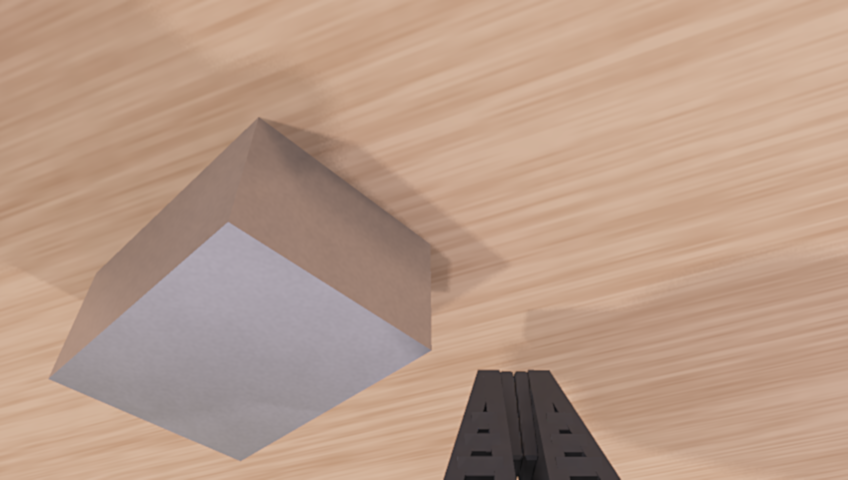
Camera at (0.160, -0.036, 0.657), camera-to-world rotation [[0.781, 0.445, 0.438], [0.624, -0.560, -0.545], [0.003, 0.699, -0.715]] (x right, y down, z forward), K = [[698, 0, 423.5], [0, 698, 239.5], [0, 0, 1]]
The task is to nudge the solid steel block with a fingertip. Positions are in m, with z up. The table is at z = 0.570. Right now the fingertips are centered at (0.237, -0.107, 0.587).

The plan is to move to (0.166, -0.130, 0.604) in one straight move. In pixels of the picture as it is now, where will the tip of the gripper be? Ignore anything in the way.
(11, 376)

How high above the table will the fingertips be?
0.034 m

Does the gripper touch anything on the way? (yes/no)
yes

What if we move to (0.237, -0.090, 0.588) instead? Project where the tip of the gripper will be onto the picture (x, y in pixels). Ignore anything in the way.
(584, 342)

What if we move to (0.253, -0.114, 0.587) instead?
(547, 429)

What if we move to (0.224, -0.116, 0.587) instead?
(419, 380)
